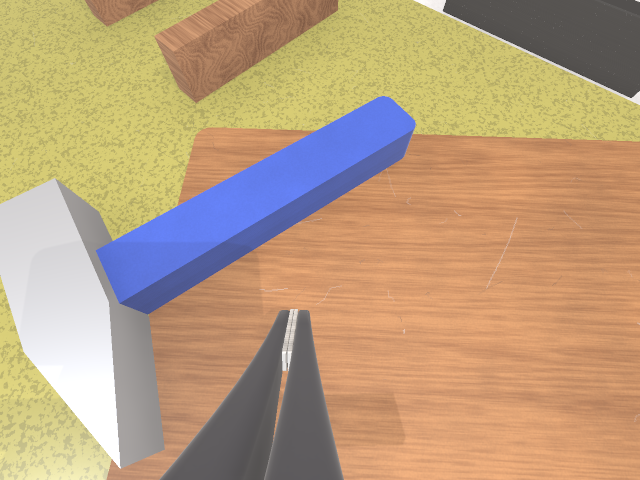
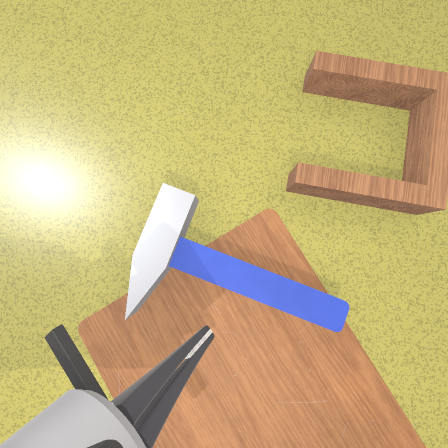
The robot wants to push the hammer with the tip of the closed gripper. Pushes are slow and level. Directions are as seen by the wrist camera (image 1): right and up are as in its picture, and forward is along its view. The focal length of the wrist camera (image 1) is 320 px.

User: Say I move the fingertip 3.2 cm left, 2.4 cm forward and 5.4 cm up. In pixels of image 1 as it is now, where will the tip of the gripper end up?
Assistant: (231, 190)

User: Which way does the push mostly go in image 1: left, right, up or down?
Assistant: up

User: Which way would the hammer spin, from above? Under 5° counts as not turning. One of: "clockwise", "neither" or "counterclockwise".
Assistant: counterclockwise

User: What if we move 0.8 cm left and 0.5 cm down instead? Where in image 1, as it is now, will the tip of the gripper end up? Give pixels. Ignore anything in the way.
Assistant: (275, 329)

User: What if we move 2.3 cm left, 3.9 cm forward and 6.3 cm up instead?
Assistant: (257, 176)

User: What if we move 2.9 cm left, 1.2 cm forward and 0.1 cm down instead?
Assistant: (228, 312)
